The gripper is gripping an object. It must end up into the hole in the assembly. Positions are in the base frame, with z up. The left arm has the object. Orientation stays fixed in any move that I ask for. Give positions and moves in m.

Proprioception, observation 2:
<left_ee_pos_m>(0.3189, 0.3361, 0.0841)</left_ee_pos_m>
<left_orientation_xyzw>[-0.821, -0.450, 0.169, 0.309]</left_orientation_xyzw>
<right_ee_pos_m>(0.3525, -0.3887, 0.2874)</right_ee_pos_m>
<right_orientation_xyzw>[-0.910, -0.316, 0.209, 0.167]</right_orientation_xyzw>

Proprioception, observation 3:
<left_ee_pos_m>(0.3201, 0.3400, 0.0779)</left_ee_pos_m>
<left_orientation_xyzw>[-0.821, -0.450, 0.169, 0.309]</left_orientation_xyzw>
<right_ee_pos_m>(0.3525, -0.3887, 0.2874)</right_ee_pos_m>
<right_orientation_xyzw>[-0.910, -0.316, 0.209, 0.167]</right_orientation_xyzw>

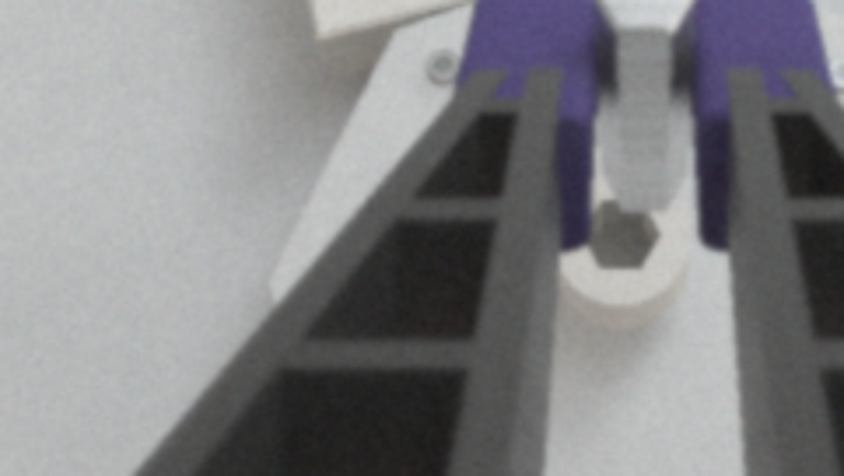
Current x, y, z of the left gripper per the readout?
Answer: (0.3201, 0.3400, 0.0779)

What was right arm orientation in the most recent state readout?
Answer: [-0.910, -0.316, 0.209, 0.167]
